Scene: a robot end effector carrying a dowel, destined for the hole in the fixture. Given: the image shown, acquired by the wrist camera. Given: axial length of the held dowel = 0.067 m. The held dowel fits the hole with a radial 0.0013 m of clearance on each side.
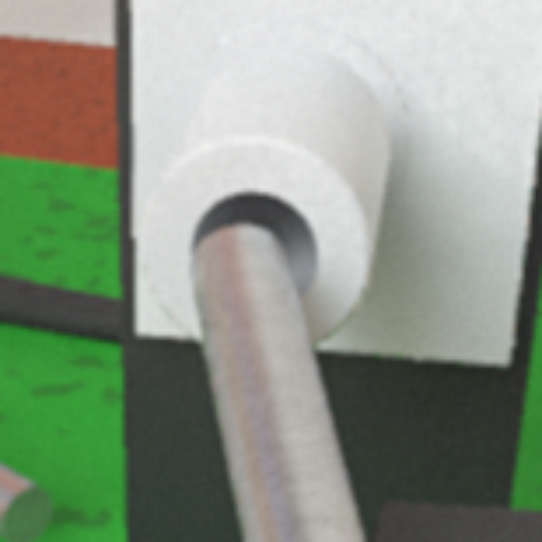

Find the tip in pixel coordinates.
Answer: (237, 267)
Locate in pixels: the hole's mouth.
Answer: (254, 254)
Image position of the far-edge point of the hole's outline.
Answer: (234, 310)
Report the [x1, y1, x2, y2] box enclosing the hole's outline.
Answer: [191, 191, 318, 314]
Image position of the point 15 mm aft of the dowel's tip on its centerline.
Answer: (268, 392)
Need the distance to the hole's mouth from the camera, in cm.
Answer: 13.3 cm
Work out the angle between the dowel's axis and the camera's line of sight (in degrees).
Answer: 39
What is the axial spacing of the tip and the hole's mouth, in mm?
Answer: 3
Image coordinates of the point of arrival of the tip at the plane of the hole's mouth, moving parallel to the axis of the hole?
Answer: (242, 253)
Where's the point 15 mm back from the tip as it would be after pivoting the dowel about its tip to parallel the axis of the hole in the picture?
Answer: (209, 344)
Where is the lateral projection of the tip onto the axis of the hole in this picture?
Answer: (250, 268)
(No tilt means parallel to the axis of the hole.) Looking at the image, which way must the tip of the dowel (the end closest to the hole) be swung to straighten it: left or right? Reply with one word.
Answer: right
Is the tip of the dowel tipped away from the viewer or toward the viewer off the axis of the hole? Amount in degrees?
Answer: 11° toward
